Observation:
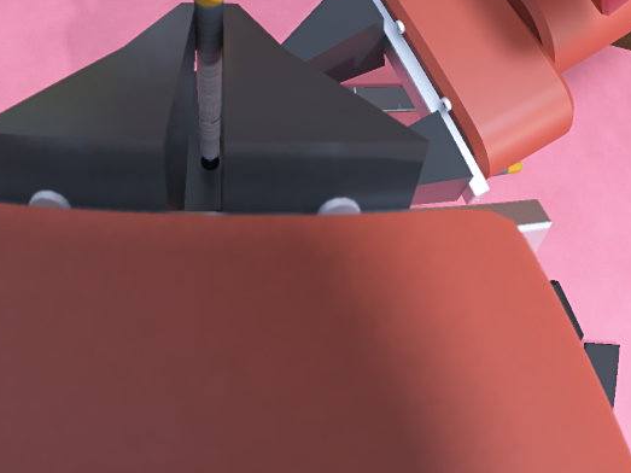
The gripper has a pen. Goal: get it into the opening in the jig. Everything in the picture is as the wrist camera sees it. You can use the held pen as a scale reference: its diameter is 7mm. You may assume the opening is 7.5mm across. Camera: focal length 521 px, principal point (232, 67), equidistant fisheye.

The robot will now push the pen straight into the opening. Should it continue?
Yes. It's lined up and straight, so push it straight in.
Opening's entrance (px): (210, 161)
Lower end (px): (210, 161)
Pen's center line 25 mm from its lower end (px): (209, 133)
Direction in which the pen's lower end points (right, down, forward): [-0.03, 0.55, 0.84]
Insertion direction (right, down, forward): [-0.03, 0.55, 0.84]
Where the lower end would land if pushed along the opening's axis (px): (210, 161)
